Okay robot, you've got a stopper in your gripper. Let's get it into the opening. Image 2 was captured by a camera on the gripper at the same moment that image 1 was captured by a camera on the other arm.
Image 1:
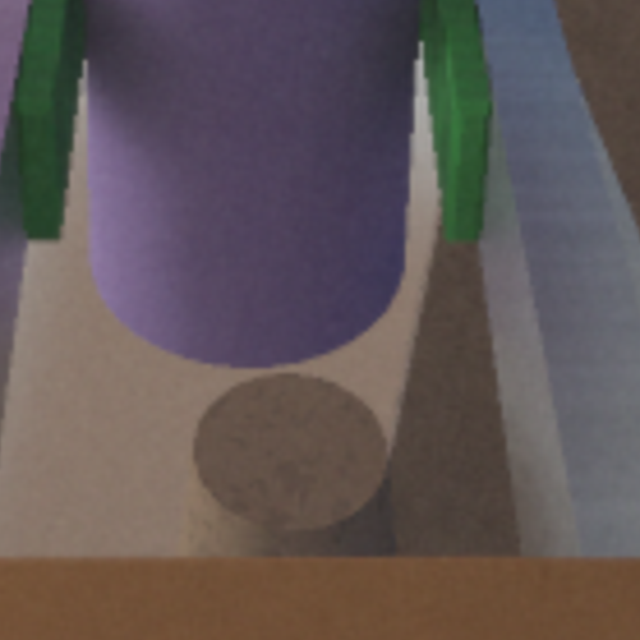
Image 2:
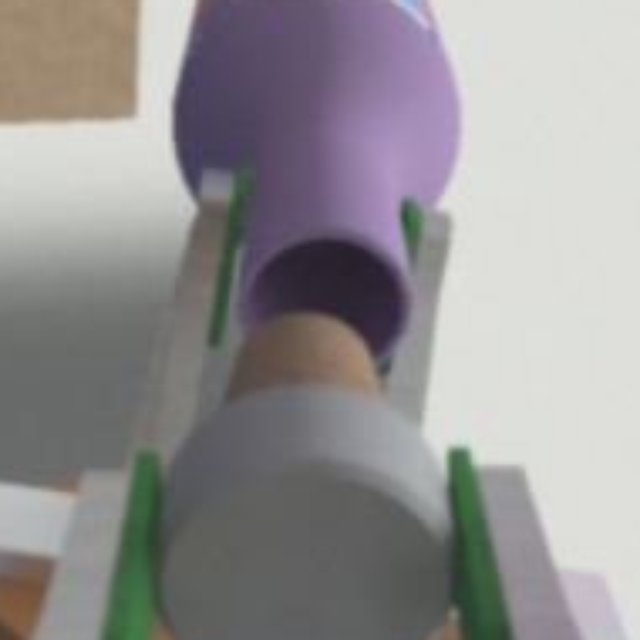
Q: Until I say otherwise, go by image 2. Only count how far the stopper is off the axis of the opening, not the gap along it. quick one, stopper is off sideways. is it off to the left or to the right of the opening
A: to the left
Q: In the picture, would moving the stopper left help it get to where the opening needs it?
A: No
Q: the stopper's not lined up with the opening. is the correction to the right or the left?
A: to the right
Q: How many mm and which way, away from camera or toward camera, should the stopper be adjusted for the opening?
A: 4.3 mm away from the camera.
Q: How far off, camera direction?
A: 4.3 mm too close to the camera.
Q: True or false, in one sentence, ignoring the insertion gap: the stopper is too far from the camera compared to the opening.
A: False, it is not too far from the camera.
